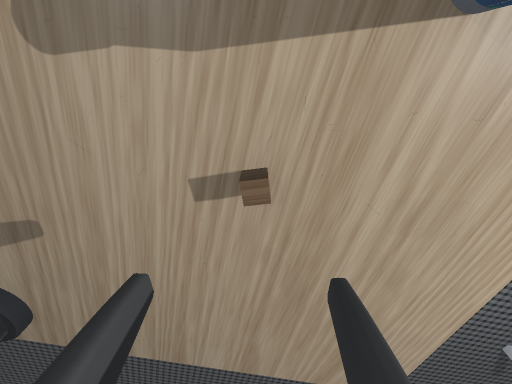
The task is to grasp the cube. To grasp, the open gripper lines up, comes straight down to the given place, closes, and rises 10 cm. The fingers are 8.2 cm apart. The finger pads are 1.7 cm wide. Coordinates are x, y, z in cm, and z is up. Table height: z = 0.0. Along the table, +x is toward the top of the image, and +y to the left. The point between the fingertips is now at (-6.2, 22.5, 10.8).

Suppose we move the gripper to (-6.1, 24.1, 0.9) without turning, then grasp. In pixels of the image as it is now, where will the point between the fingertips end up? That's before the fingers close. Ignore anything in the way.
(232, 186)

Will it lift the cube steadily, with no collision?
Yes.

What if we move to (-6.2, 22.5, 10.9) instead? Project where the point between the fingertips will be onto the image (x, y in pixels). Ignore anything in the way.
(239, 286)

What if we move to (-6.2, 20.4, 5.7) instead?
(278, 221)

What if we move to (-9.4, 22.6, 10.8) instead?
(239, 327)

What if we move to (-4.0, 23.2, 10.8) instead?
(220, 248)
